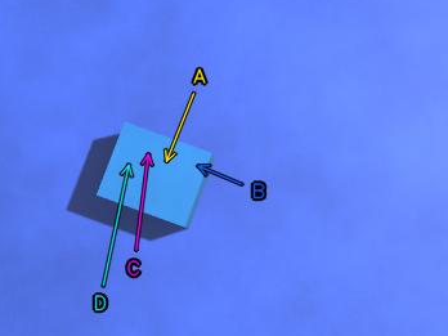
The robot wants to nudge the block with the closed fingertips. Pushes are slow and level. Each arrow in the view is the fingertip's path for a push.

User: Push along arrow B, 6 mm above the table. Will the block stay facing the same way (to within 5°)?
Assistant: No.
